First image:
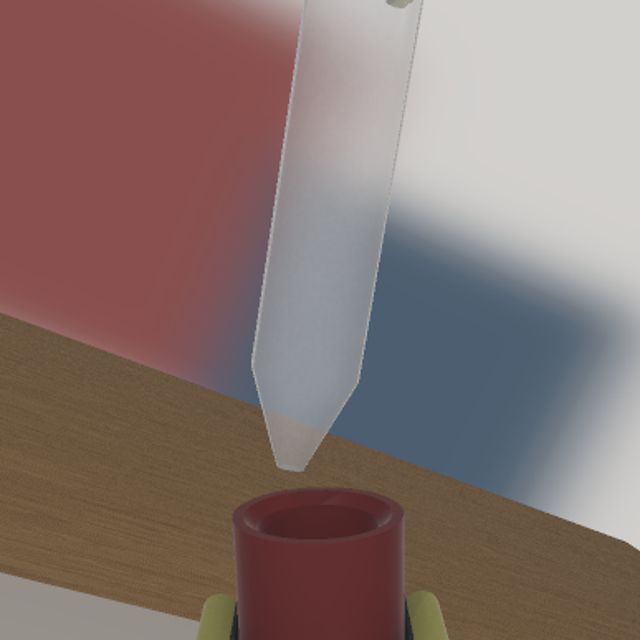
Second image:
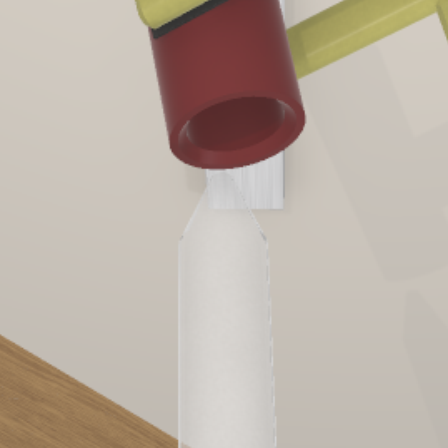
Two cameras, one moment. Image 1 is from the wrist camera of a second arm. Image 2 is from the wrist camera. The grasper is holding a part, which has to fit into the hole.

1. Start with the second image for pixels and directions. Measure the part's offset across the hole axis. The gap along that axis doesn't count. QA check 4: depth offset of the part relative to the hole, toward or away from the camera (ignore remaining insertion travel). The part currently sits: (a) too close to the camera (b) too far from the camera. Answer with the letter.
b

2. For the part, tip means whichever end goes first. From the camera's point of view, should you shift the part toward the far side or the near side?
The near side

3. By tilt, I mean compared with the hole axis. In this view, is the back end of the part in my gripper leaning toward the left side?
Yes

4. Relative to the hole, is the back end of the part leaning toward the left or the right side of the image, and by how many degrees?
Toward the left side, 8 degrees

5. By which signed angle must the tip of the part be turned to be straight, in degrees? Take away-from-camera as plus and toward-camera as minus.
-9°

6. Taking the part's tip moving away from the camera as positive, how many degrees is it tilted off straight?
9°

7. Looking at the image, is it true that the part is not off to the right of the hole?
Yes

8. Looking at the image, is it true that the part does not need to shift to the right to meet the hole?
No

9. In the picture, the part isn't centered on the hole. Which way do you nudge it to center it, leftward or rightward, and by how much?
Rightward, 4.5 mm
